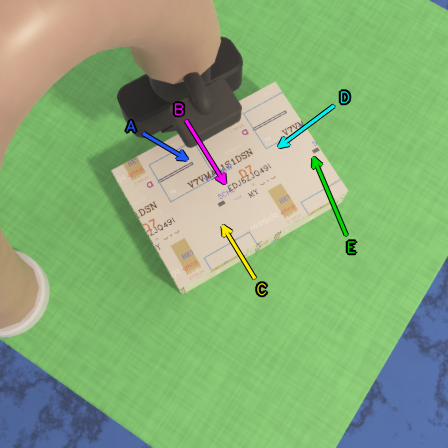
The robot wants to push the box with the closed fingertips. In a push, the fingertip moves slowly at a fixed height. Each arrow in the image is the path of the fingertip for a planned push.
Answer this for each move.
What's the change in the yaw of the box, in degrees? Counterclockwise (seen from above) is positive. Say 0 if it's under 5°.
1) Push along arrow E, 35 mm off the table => 22
